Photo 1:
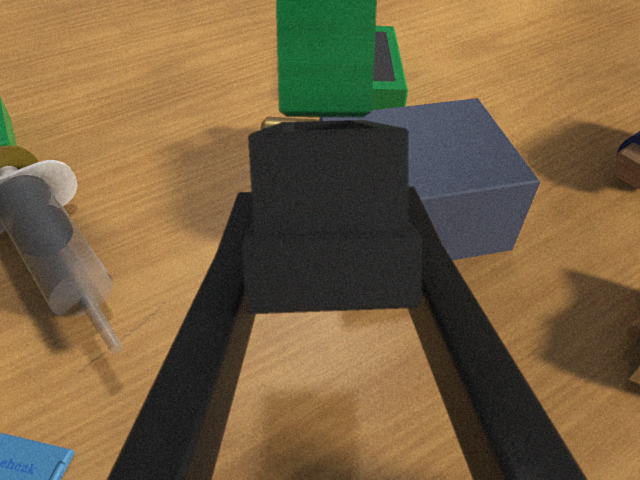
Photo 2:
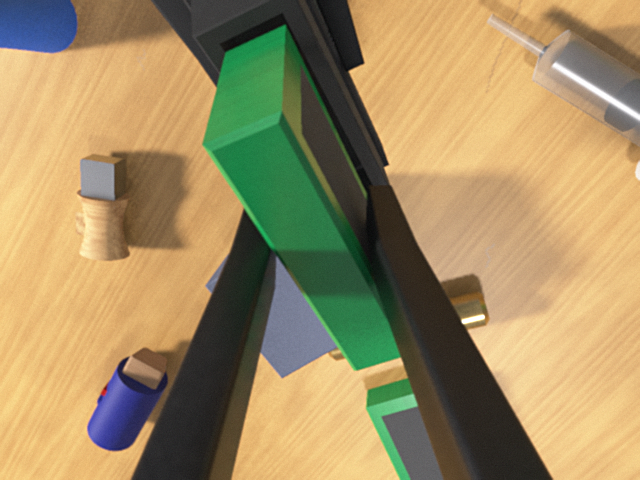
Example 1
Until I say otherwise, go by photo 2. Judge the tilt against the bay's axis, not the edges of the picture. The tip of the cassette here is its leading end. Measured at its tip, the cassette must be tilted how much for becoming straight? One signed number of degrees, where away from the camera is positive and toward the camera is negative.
-13°
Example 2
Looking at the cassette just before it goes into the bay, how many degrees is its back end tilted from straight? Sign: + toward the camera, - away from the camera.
+13°
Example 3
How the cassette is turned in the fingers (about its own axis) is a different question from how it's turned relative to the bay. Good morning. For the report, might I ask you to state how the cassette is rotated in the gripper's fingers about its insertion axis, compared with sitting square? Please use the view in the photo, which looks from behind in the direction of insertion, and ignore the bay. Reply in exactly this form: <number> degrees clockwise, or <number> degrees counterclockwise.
23 degrees counterclockwise
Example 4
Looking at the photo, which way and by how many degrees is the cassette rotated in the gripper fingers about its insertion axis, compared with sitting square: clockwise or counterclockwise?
counterclockwise, 23°
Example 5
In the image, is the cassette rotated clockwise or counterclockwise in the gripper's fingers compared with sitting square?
counterclockwise
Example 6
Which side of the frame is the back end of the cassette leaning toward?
Left
